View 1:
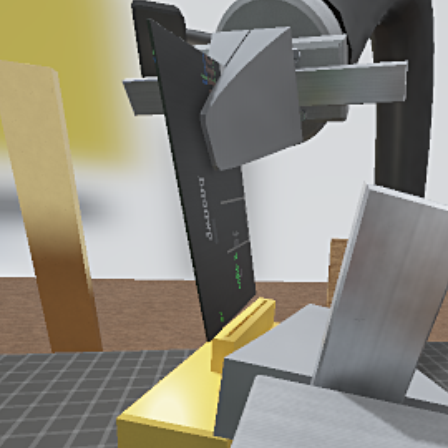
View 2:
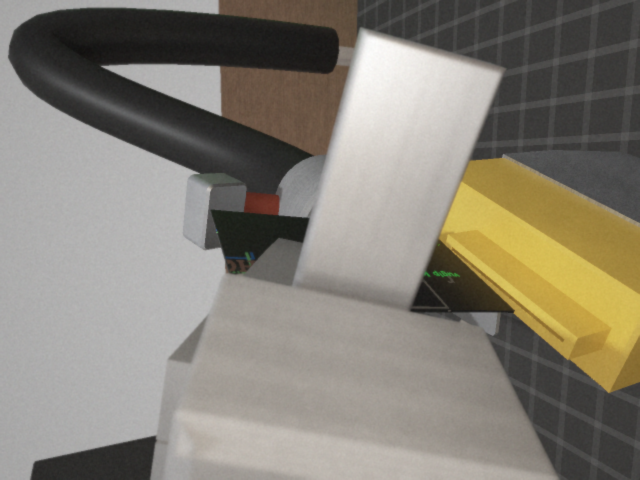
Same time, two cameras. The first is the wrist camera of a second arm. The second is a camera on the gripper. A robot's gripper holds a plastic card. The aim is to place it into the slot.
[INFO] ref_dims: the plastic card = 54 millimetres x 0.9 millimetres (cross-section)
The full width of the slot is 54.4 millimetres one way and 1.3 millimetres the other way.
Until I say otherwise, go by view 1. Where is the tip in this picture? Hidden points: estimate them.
x=235, y=314
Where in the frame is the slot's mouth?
x=249, y=315
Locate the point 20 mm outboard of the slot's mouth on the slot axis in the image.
x=252, y=270
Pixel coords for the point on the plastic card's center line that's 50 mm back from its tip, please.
x=215, y=178
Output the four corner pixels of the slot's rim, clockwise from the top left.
x=225, y=335, x=264, y=301, x=266, y=301, x=229, y=336
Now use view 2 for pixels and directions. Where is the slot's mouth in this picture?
x=499, y=288
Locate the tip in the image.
x=465, y=265
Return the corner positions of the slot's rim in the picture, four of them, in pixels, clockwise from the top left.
x=453, y=248, x=560, y=337, x=559, y=340, x=452, y=250
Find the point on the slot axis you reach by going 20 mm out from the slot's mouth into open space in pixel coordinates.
x=451, y=298
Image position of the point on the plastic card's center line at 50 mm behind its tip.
x=337, y=258
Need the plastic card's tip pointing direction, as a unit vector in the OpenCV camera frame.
[0.92, 0.06, 0.40]
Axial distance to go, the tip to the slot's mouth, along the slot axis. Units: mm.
4 mm
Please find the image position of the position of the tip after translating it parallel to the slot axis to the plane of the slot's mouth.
x=474, y=263
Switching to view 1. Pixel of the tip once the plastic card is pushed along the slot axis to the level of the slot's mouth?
x=235, y=324
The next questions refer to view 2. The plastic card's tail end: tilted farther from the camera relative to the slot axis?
no
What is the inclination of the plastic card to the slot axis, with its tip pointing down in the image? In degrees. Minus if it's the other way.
11
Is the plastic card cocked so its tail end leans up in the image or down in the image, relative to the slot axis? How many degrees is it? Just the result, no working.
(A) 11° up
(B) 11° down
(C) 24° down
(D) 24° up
A
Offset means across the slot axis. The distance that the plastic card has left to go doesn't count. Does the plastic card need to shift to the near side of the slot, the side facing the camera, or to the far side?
near
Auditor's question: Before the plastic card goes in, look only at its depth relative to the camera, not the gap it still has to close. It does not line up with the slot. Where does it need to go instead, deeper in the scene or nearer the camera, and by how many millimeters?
Nearer the camera, 9 mm
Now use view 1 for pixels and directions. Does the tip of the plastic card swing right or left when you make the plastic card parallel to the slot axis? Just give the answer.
left
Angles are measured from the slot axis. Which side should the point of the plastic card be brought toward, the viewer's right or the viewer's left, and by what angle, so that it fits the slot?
The viewer's left, 11°
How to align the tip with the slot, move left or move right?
right
